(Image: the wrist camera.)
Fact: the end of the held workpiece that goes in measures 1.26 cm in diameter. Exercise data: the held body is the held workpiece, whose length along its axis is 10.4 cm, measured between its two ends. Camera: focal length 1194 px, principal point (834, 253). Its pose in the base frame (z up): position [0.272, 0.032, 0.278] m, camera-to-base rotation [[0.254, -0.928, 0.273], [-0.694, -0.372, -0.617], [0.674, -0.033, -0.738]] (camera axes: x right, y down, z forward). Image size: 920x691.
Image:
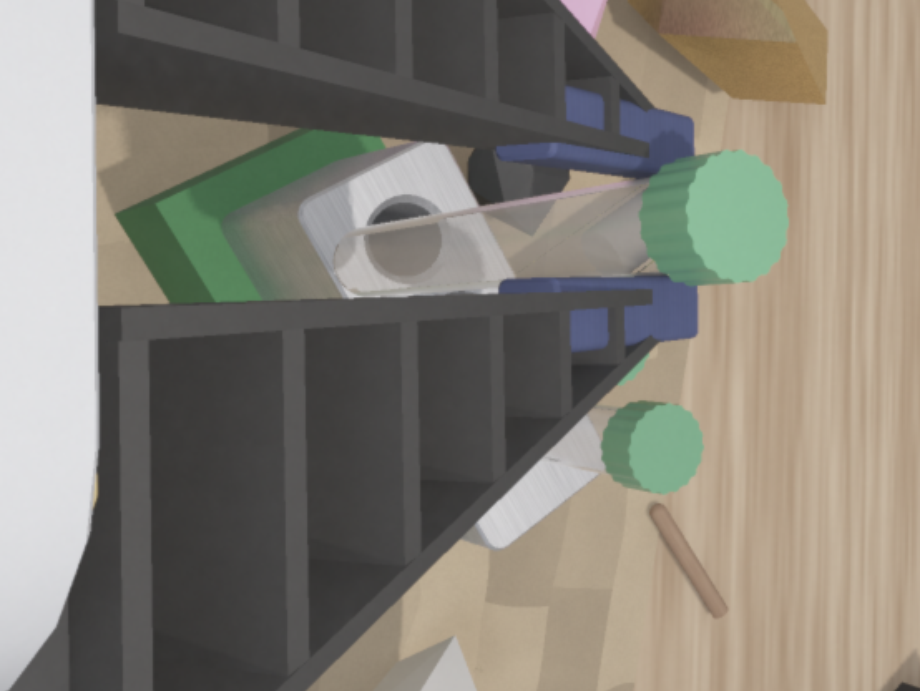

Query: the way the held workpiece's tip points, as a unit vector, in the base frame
[-0.04, 0.03, -1.00]

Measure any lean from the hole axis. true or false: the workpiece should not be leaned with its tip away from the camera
false

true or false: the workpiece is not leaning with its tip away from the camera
true

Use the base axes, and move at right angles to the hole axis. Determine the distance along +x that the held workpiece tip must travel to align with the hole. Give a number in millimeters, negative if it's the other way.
10.3

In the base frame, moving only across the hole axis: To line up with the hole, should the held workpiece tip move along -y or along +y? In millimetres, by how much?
-y, 12.3 mm

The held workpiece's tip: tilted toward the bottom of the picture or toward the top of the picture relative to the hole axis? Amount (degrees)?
down, 1.2°

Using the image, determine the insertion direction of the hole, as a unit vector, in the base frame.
[0.00, 0.00, -1.00]

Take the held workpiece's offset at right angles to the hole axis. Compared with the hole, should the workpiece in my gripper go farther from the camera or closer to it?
It should go farther from the camera.

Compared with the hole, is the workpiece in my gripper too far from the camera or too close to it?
It's too close to the camera.

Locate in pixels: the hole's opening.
(409, 239)

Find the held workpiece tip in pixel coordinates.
(366, 262)

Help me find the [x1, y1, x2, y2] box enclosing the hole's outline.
[371, 202, 444, 276]

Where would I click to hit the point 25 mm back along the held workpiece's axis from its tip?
(430, 254)

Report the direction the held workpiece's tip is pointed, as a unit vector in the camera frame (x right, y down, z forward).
[-0.70, 0.06, 0.71]

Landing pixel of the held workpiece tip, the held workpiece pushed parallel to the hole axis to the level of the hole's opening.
(330, 264)

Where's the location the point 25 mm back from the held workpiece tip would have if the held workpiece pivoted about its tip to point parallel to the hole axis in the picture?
(425, 258)

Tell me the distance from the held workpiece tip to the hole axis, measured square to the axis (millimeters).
16.1 mm
